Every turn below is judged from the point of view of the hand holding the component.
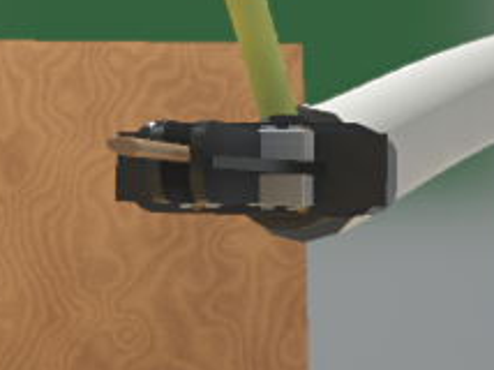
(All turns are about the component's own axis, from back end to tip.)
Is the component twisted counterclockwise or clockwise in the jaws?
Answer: counterclockwise
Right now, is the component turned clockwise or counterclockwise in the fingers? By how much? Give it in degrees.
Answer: counterclockwise, 14 deg
